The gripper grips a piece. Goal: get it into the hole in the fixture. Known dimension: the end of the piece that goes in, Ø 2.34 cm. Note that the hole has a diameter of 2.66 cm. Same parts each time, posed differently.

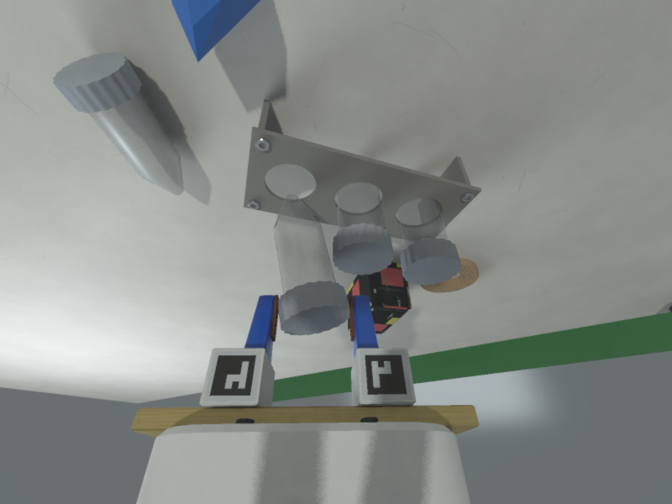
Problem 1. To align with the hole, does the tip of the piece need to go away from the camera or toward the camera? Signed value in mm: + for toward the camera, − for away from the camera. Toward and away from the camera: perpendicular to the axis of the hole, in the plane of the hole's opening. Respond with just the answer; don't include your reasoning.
6.6
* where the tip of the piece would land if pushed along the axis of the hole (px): (291, 193)
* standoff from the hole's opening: 2.8 mm

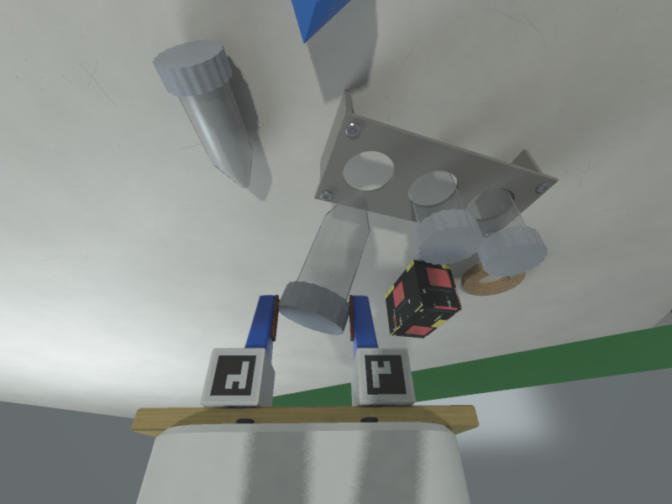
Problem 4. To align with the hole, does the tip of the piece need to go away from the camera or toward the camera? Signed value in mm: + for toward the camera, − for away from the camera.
5.5
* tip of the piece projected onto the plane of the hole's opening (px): (358, 183)
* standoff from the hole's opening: 7.6 mm

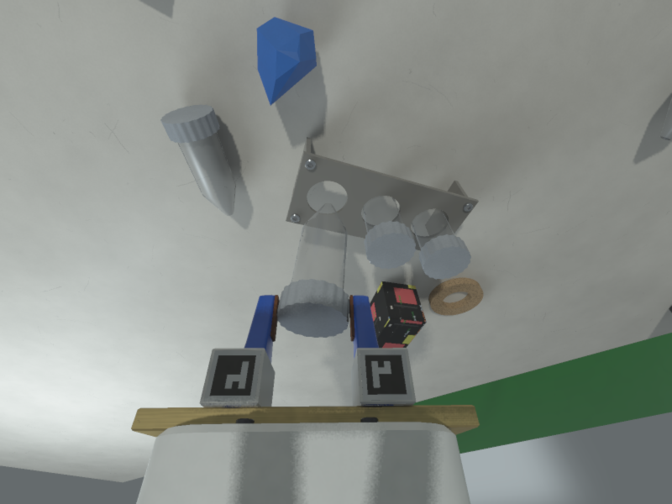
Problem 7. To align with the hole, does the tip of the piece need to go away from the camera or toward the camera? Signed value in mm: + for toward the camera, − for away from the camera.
-12.8
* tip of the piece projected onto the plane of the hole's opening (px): (327, 181)
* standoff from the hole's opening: 27.1 mm

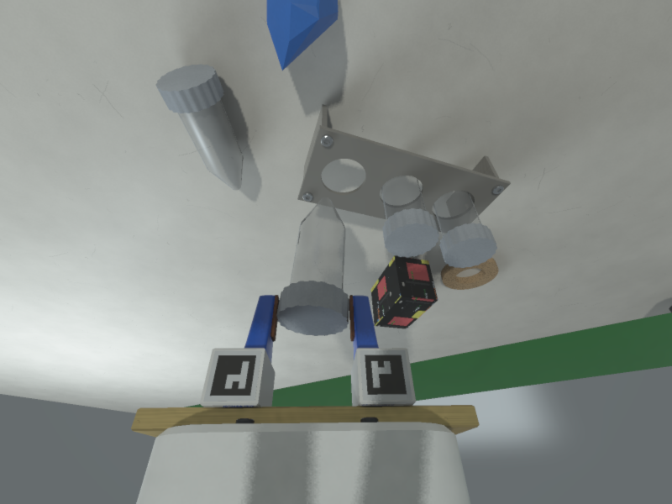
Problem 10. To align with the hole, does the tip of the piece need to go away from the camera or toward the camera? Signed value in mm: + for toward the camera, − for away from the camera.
-1.1
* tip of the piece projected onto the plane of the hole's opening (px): (326, 176)
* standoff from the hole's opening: 20.8 mm

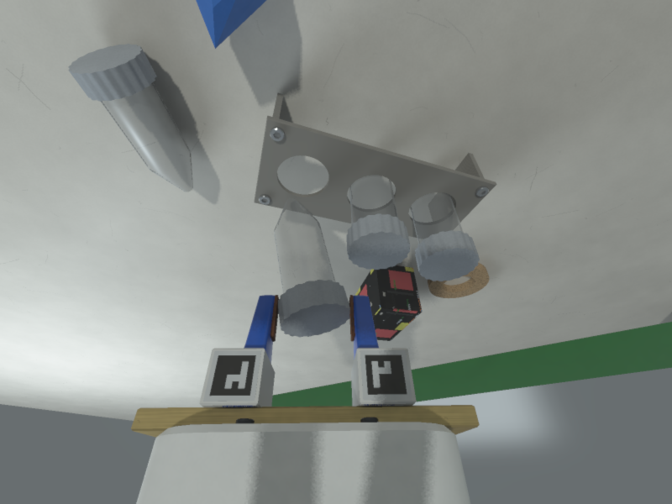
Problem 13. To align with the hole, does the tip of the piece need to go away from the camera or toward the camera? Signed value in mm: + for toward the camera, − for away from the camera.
14.7
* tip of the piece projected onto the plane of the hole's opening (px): (291, 197)
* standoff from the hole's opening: 3.4 mm

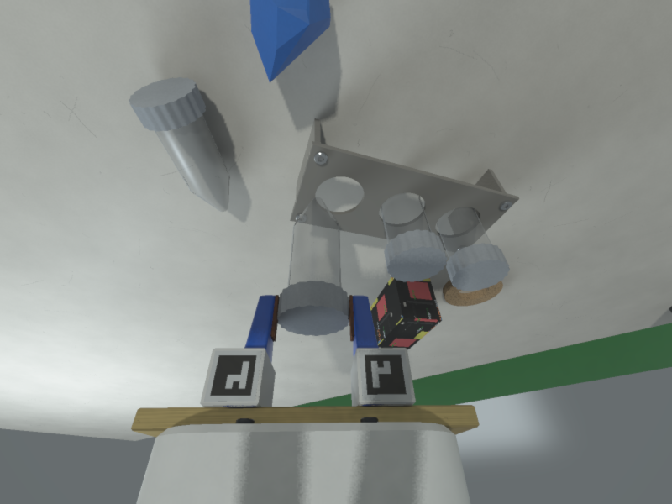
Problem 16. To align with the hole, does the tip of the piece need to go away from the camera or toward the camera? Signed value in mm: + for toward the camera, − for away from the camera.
2.1
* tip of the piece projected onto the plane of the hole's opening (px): (317, 200)
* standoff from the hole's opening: 0.3 mm

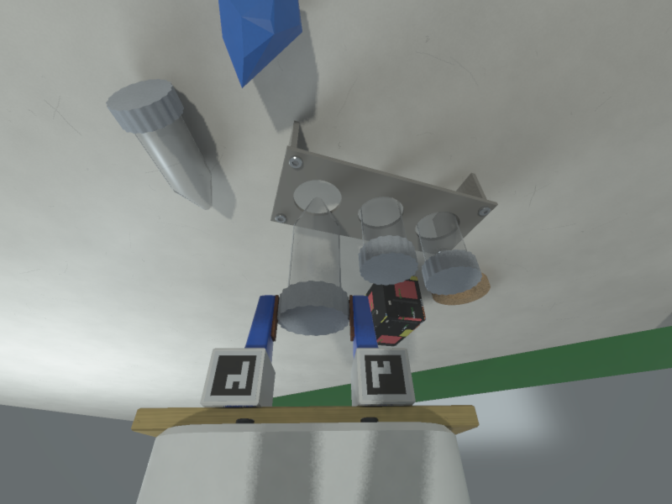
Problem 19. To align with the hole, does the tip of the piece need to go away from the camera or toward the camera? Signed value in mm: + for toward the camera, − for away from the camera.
0.0
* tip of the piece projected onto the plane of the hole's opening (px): (317, 199)
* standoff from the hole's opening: 1.5 mm

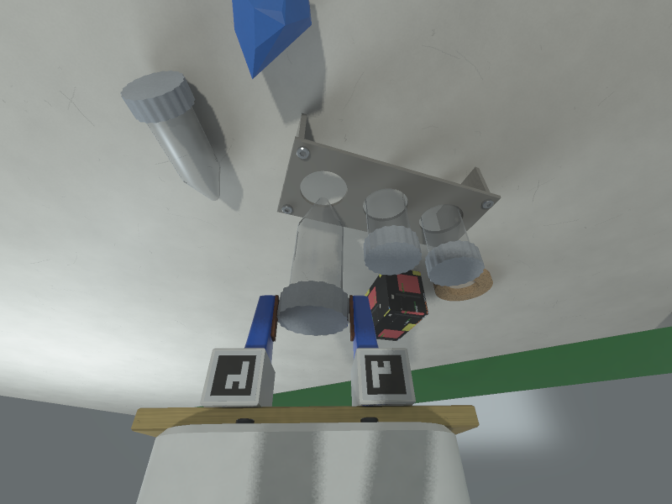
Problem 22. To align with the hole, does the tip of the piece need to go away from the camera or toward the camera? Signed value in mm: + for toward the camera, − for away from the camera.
0.7
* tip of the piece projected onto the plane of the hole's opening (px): (323, 191)
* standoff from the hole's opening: 8.0 mm
